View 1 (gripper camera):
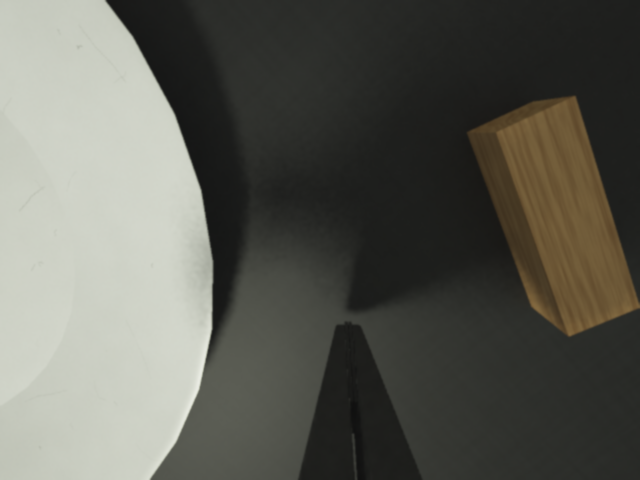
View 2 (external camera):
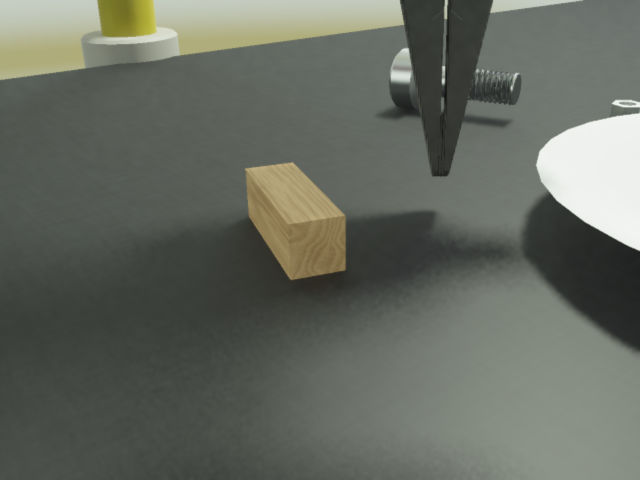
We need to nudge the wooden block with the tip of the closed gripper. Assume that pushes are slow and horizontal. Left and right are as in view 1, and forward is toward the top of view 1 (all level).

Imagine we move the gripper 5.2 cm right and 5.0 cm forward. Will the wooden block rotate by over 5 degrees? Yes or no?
Yes

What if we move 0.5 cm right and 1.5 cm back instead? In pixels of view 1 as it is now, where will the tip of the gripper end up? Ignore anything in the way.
(360, 383)

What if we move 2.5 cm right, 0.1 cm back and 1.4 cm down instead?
(418, 322)
